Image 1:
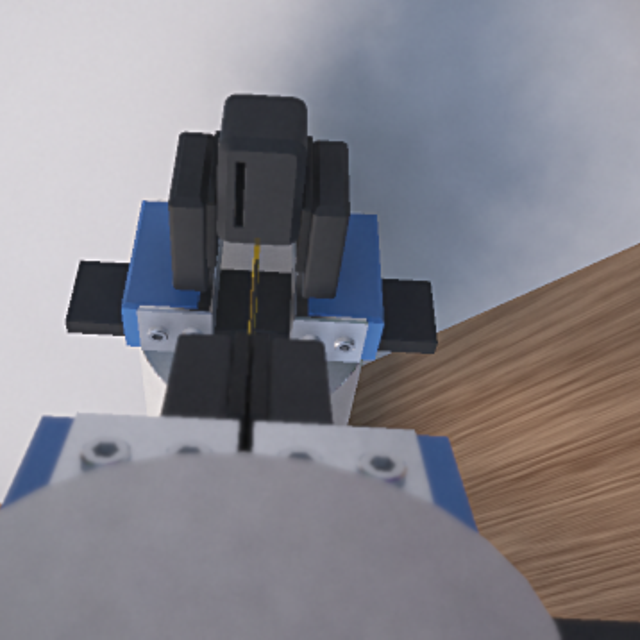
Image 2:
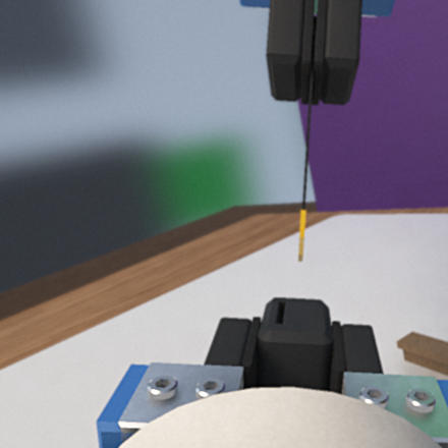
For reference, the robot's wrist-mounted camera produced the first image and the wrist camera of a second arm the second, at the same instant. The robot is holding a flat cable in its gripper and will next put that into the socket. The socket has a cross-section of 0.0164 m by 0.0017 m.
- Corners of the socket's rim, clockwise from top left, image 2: x=279, y=300, x=285, y=301, x=283, y=323, x=275, y=323
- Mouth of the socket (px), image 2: x=281, y=311
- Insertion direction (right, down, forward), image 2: [-0.06, 0.98, 0.21]
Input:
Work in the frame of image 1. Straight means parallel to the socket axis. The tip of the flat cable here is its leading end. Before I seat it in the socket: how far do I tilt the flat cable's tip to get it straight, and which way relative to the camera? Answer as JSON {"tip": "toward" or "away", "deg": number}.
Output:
{"tip": "toward", "deg": 19.4}
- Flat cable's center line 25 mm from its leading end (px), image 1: x=251, y=339
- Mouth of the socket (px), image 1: x=239, y=195
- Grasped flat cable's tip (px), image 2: x=300, y=258
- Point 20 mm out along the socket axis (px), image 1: x=233, y=264
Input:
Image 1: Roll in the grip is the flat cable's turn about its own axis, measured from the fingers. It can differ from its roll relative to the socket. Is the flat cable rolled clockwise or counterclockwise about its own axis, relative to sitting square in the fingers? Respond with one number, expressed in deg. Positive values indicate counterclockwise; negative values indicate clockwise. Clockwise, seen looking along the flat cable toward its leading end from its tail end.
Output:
0.0
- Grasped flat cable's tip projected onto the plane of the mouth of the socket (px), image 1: x=258, y=222
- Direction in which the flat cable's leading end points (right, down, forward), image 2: [-0.06, 0.99, -0.12]
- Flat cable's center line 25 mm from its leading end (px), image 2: x=306, y=155
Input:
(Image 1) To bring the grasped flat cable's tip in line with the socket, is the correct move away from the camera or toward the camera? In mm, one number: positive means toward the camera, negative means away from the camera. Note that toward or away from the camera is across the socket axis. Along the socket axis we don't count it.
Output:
6.6
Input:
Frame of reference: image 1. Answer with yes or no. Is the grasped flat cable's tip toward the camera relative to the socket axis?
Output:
No
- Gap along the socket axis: 15.7 mm
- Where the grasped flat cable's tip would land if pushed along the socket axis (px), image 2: x=296, y=322
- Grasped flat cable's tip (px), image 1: x=255, y=275
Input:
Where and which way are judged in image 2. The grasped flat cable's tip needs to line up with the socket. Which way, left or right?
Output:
Left
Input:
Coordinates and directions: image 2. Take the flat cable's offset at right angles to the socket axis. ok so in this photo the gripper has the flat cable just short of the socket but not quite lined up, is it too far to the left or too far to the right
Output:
too far to the right
